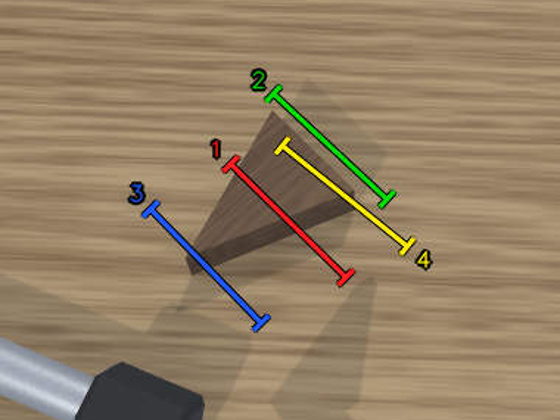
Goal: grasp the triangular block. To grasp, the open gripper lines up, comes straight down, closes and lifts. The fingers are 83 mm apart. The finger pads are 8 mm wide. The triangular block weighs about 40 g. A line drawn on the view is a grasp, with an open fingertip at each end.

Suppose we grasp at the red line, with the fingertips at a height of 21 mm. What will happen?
It's held firmly, and lifts cleanly.
